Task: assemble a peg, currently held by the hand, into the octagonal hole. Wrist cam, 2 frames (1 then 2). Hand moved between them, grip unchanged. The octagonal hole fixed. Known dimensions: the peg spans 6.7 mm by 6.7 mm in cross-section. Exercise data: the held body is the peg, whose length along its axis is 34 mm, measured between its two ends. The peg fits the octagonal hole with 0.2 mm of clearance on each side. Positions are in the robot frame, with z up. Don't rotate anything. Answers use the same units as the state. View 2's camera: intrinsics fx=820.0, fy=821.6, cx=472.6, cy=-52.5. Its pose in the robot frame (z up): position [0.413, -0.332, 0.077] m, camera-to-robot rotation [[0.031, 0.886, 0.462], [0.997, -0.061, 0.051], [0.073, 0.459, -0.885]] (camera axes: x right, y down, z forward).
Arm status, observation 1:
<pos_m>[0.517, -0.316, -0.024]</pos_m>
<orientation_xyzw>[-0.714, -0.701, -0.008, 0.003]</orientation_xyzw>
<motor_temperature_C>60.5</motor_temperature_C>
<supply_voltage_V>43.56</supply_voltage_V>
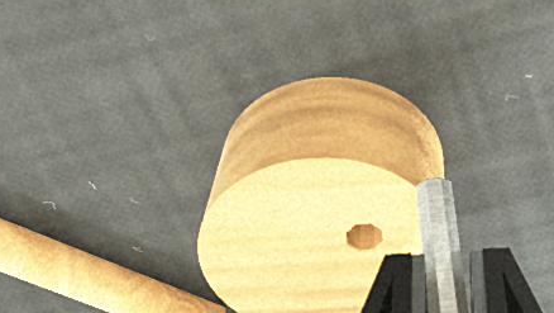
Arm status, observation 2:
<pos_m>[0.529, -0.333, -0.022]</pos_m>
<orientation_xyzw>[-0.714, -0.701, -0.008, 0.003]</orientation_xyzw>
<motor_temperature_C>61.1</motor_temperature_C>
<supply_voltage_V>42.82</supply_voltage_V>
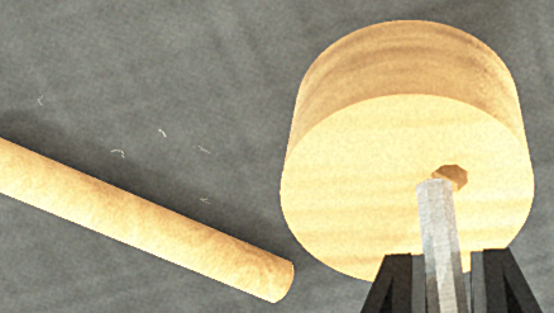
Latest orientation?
[-0.714, -0.701, -0.008, 0.003]
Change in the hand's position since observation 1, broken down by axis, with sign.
[0.012, -0.017, 0.002]
